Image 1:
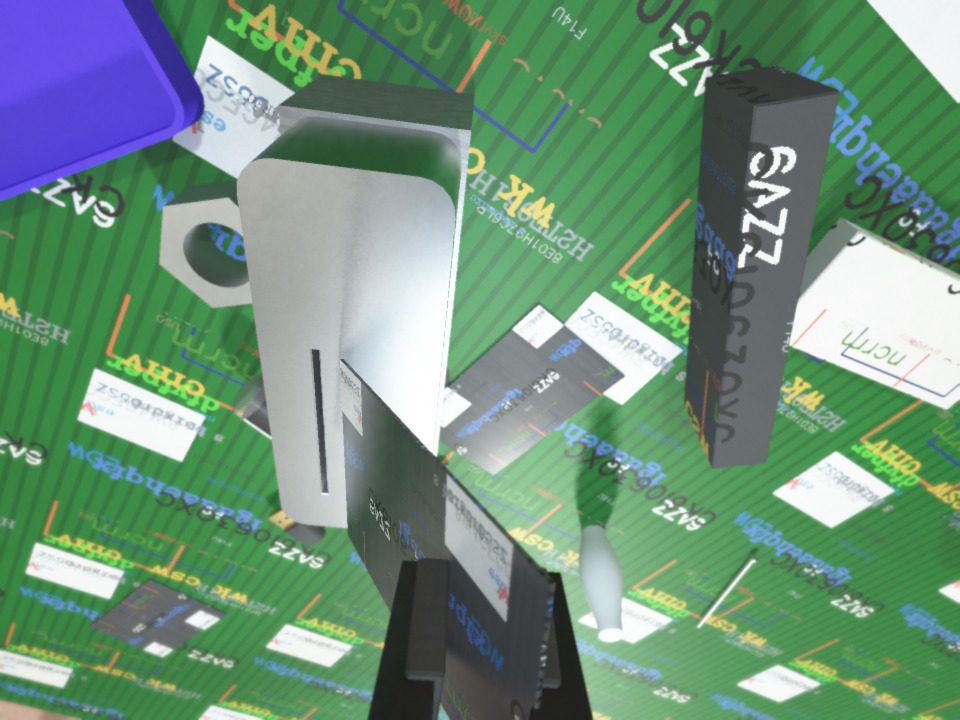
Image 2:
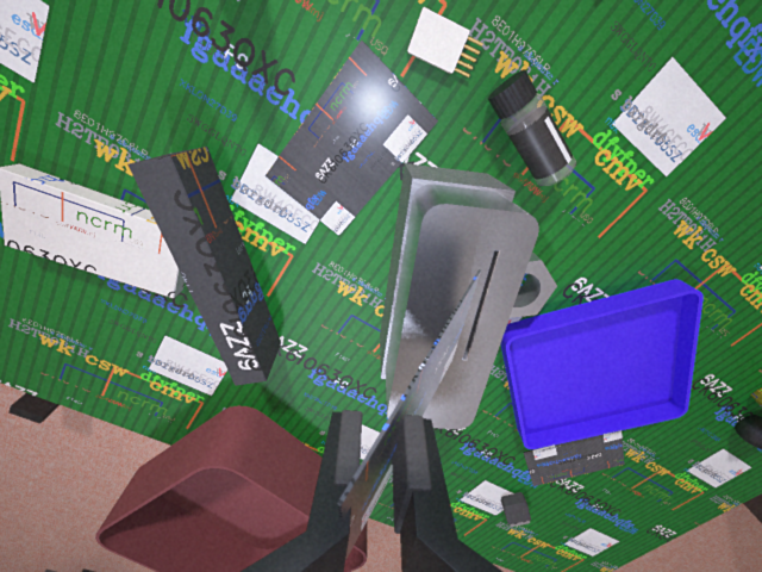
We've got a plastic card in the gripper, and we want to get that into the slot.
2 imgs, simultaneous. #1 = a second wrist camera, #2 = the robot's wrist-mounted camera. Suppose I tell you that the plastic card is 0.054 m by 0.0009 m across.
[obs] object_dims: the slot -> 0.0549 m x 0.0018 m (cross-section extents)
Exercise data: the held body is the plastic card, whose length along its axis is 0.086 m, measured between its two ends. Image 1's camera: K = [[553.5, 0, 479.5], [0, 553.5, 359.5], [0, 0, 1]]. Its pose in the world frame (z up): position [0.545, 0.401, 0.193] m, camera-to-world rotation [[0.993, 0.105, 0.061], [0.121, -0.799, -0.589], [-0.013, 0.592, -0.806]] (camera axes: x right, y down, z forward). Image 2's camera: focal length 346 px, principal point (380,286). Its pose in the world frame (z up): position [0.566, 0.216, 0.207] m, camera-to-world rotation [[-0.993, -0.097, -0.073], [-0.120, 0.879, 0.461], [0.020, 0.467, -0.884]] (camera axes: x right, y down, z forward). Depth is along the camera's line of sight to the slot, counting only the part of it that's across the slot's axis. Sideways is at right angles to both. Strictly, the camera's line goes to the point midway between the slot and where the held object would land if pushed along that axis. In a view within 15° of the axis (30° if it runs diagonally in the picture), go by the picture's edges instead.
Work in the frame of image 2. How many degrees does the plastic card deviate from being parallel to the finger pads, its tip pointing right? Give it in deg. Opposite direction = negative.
29
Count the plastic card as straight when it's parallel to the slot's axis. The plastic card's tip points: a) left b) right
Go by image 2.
b
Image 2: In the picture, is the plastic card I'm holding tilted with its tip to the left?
No
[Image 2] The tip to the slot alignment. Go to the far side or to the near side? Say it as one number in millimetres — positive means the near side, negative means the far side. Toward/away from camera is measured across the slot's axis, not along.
-4.4
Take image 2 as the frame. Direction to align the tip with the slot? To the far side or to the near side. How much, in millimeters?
far side, 4.4 mm
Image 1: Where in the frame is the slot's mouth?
(320,429)
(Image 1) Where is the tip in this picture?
(345,452)
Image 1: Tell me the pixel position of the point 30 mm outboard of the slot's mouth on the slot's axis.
(289,517)
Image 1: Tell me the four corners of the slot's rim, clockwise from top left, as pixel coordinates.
(311,351), (318,352), (327,493), (321,492)
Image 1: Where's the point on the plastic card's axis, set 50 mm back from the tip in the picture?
(427,571)
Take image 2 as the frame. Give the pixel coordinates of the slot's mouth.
(479,309)
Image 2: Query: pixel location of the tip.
(464,319)
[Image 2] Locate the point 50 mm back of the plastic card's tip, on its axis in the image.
(408,419)
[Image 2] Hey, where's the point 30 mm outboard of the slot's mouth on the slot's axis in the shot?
(502,354)
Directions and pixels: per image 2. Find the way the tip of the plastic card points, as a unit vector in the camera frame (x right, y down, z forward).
[0.51, -0.57, 0.65]
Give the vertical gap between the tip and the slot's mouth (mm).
8.3 mm
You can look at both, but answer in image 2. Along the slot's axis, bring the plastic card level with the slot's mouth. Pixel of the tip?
(459,309)
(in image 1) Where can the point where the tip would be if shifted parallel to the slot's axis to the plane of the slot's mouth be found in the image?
(351,431)
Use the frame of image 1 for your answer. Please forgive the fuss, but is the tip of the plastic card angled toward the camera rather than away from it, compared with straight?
No
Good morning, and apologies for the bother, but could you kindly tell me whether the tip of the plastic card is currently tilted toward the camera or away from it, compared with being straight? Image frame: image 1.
Away
